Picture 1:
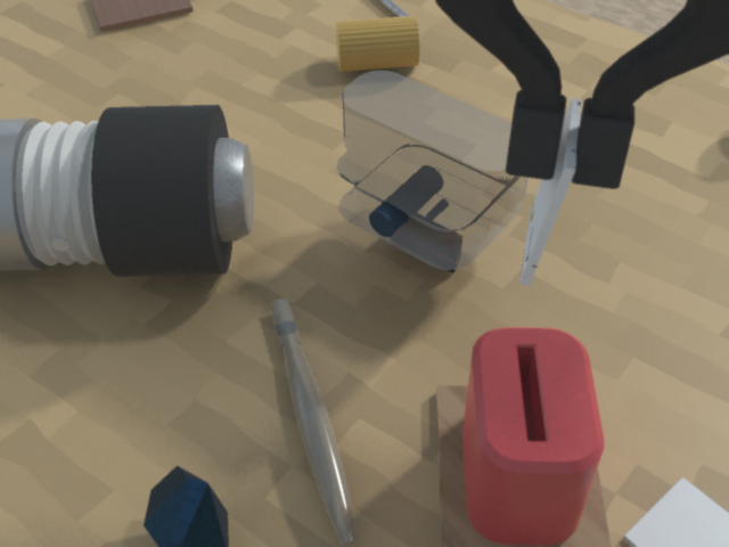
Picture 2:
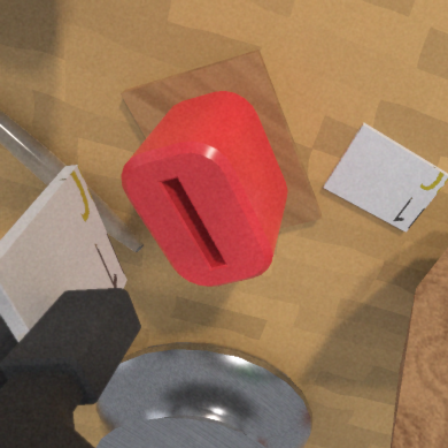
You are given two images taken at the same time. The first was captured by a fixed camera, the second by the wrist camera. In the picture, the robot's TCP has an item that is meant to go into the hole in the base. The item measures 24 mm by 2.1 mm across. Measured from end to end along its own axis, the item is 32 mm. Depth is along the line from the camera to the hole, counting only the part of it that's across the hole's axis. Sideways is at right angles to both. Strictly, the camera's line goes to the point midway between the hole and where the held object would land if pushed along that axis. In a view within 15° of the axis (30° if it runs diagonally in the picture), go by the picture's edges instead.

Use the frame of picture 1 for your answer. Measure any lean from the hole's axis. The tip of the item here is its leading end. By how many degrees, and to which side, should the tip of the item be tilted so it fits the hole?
8° to the right
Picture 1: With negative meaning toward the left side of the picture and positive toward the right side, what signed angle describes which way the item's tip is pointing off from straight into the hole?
-8°
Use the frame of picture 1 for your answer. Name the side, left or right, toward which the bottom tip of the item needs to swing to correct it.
right
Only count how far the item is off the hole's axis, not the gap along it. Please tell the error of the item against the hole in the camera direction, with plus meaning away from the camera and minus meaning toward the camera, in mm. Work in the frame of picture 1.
+18 mm
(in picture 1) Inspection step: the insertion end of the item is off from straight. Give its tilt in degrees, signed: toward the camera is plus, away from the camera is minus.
3°
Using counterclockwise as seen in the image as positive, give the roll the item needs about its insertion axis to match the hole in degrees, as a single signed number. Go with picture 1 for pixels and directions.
12
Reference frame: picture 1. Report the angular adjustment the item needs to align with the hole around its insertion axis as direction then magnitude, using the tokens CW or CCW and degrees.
CCW 12
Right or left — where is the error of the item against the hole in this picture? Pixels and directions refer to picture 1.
Left
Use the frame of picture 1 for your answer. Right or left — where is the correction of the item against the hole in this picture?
Right
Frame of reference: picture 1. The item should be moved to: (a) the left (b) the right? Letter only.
b
